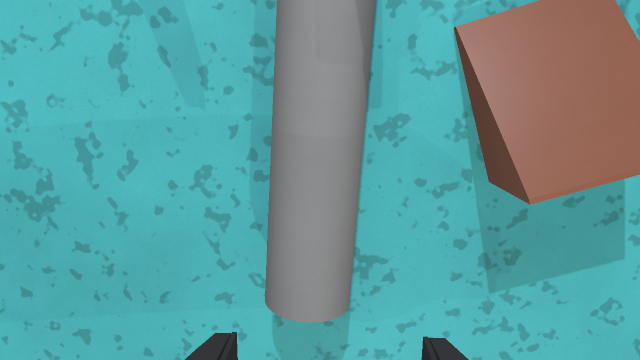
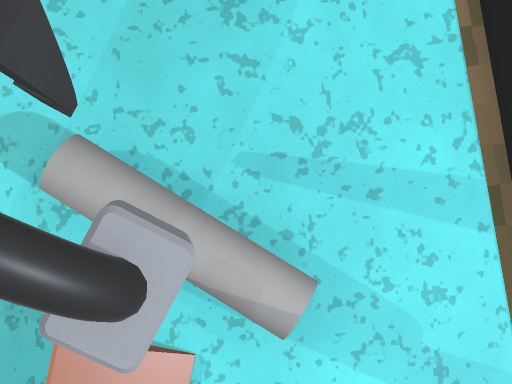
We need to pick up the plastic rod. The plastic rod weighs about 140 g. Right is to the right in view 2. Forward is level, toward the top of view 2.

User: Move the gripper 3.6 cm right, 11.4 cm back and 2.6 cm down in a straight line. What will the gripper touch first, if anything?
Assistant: The wedge
